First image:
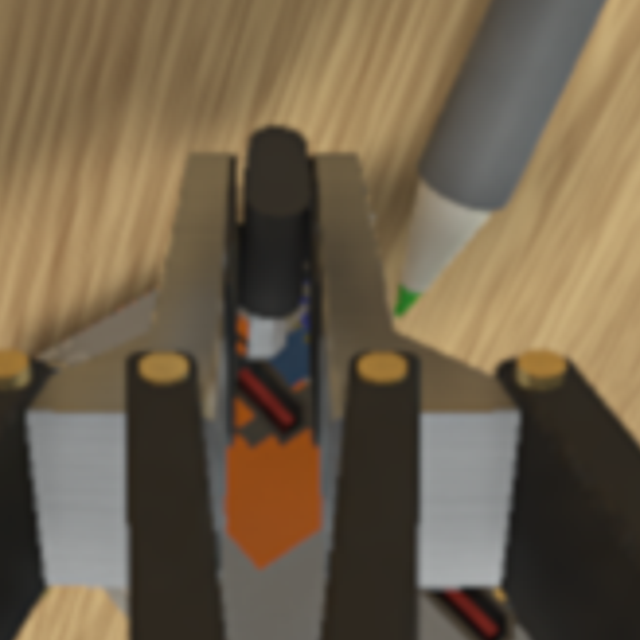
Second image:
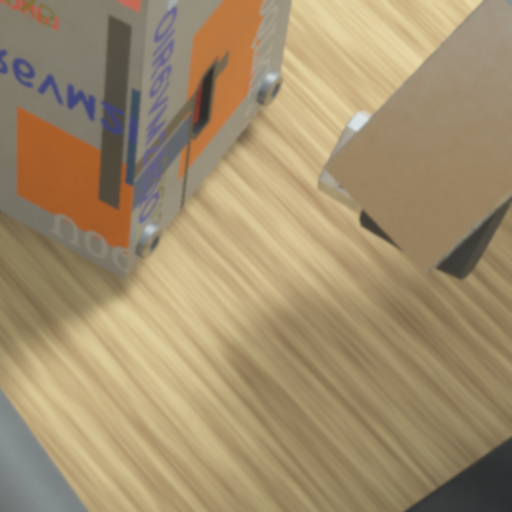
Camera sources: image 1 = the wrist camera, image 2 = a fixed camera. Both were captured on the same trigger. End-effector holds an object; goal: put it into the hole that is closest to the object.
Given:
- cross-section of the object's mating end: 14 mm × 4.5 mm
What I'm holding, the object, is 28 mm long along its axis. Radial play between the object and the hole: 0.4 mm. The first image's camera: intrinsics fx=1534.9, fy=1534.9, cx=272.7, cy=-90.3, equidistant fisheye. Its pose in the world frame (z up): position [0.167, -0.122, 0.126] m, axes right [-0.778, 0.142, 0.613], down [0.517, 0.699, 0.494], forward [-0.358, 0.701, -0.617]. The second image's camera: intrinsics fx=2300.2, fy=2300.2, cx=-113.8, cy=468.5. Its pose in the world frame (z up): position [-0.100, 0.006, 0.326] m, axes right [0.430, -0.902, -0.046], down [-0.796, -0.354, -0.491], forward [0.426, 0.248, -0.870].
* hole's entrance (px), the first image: (266, 393)
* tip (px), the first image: (266, 316)
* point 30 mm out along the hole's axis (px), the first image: (265, 265)
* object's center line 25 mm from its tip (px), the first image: (276, 184)
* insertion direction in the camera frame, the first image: [0.00, 0.78, 0.63]
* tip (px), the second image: (337, 150)
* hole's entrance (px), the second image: (202, 103)
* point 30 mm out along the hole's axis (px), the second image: (365, 187)
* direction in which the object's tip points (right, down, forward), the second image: [-0.77, -0.54, 0.34]
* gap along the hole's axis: 23.5 mm
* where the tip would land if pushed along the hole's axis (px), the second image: (210, 85)
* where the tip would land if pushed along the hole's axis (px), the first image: (267, 412)
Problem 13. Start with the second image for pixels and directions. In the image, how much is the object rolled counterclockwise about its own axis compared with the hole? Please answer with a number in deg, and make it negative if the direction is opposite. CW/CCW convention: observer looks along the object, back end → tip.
-38
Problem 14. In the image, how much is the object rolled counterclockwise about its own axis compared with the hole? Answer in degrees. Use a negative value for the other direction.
-38
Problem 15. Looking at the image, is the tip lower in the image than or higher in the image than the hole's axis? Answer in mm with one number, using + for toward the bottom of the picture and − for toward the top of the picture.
-3.1
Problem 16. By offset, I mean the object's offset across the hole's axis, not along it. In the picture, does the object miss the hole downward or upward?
It misses upward in the picture.
